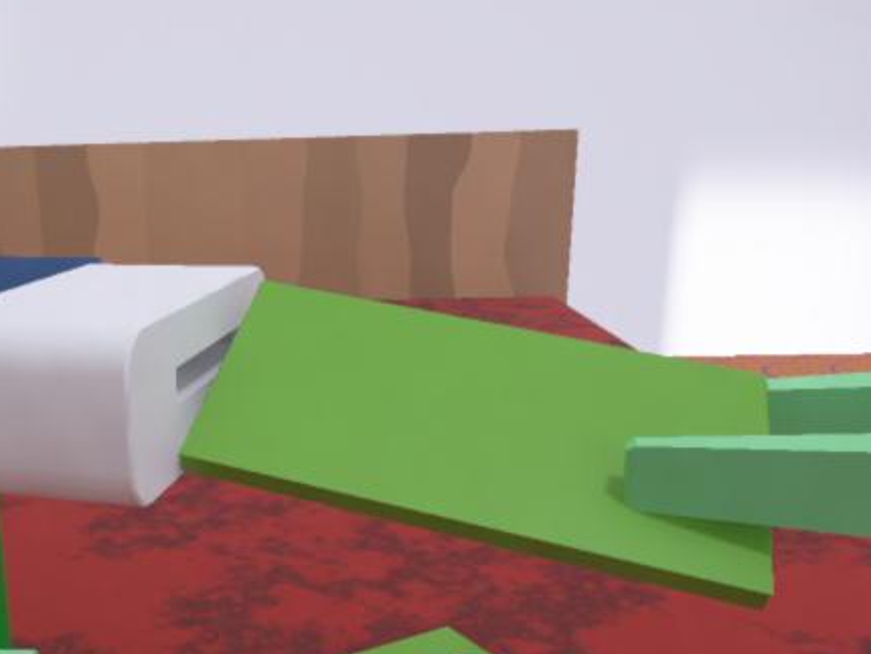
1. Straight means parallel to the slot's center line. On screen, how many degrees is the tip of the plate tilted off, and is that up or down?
9°, up
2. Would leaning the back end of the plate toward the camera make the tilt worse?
No
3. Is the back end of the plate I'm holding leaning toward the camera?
No.
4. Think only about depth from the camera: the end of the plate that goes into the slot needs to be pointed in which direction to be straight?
Away from the camera
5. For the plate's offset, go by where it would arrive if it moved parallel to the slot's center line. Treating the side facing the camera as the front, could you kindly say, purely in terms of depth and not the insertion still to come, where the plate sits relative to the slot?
In front of it
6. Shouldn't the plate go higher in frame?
Yes
